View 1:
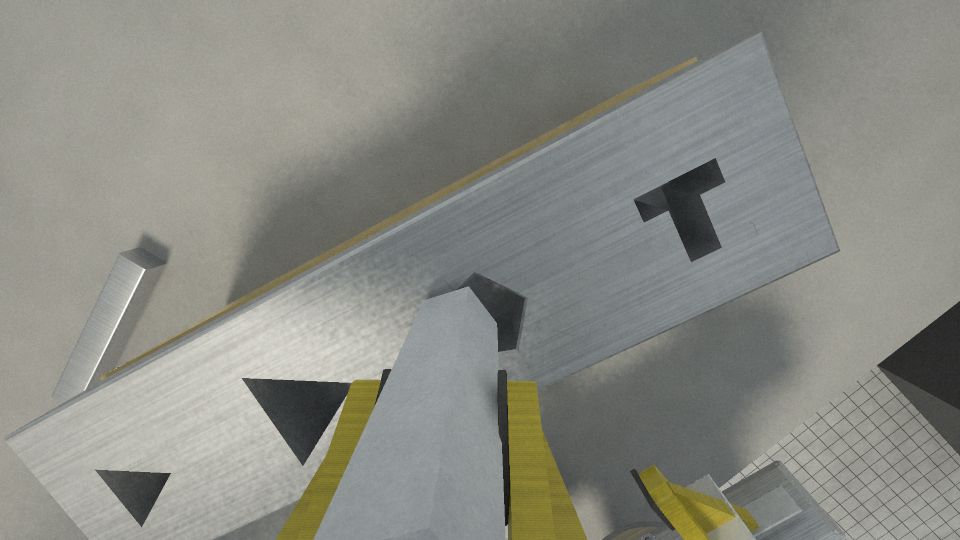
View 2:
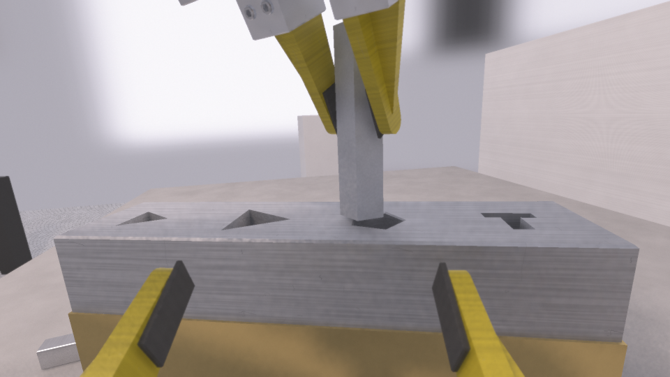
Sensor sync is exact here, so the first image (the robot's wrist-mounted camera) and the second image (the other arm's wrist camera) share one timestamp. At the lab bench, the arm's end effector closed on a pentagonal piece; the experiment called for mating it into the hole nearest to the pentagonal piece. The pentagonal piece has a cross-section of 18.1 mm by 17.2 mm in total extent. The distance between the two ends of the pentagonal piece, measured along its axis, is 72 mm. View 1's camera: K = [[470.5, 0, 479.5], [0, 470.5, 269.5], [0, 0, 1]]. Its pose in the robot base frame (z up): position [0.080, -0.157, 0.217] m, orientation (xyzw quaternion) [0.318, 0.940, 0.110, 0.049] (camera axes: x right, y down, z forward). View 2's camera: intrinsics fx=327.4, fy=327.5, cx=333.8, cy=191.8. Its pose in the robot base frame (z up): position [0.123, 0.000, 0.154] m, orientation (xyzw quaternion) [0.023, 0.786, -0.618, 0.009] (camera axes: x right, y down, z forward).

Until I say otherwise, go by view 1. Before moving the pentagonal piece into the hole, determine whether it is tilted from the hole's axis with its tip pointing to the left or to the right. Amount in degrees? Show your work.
Tip at (456, 323)
50 mm back along its center line: (430, 454)
If it were straight, that would be at (430, 454)
The difference has a component of 0.0 px to the left
At about 7.55 px/mm, that's 0.0 / 7.55 = 0.0 mm
Its back end leans asin(0.0 / 50) = 0° that way
Final answer: 0°

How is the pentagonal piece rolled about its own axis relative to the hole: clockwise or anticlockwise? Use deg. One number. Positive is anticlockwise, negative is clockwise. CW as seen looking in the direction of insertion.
-28

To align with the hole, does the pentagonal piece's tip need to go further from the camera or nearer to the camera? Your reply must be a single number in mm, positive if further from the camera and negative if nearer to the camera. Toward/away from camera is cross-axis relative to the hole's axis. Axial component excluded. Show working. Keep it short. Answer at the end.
View 1: tip at (456, 323), hole at (483, 319)
View 2: tip at (363, 213), hole at (376, 219)
Let g be the gap along the axis, d the offset away from view 1's camera, and s the offset to the right in view 1
s ≈ -6.1 mm
In view 1 it looks 1.1 mm out along the axis: 0.34 g + 0.94 d + 0.08 s = 1.1
In view 2 it looks 2.5 mm out along the axis: 0.95 g - 0.26 d - 0.19 s = 2.5
Solving: g = 1.7 mm, d = 1.1 mm
Final answer: -1.1

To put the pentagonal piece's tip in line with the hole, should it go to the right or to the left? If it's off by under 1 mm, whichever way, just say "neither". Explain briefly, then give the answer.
Tip at (456, 323), hole at (483, 319)
Gap along the axis ≈ 1.7 mm
Pushed straight in, it lands at (457, 320)
Its miss has a component of 25.7 px to the left
Scale that way ≈ 4.18 px/mm
Offset = 25.7 / 4.18 = 6.1 mm
Final answer: Right
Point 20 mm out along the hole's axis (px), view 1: (481, 354)
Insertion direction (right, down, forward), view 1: [0.02, -0.24, 0.97]
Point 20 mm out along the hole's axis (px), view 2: (376, 171)
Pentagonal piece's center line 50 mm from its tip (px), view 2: (360, 88)
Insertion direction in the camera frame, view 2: [0.04, 0.97, 0.24]
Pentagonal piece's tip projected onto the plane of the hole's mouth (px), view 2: (363, 217)
